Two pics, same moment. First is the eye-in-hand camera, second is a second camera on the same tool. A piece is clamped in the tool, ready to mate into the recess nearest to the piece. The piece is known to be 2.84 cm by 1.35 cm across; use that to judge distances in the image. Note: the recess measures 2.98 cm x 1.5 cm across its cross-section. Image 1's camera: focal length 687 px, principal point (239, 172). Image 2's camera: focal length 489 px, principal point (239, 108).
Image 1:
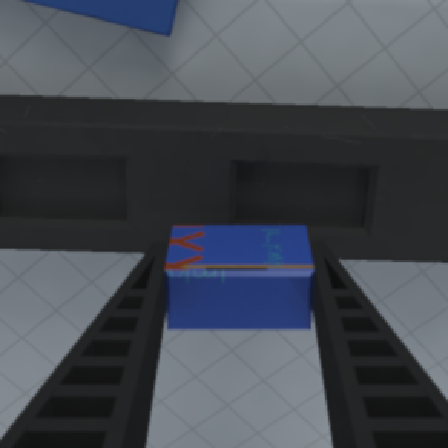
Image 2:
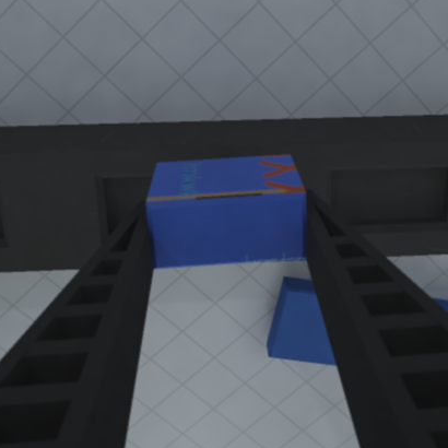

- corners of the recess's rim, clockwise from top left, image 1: (236, 166), (371, 171), (364, 231), (234, 227)
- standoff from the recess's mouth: 0.008 m
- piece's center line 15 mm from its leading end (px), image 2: (227, 219)
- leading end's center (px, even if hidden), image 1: (239, 251)
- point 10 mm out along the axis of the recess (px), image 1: (305, 220)
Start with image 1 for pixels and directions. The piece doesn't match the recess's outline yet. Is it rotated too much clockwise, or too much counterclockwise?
It's rotated too much counterclockwise.
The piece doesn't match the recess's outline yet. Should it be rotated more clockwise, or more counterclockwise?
It should be rotated more clockwise.
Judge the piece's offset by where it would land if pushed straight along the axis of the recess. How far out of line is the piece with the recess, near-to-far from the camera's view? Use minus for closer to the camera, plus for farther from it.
+7 mm
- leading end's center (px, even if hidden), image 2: (225, 185)
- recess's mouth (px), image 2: (167, 207)
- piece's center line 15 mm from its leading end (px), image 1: (239, 288)
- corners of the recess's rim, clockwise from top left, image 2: (101, 180), (229, 176), (230, 233), (106, 238)
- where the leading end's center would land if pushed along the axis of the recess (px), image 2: (224, 170)
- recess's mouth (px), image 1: (302, 199)
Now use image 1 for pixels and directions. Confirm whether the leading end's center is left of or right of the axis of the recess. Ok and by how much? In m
0.015 m left
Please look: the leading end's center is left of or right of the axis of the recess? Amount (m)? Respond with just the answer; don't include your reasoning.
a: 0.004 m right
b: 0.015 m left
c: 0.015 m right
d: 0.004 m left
b
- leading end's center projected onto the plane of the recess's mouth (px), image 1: (239, 233)
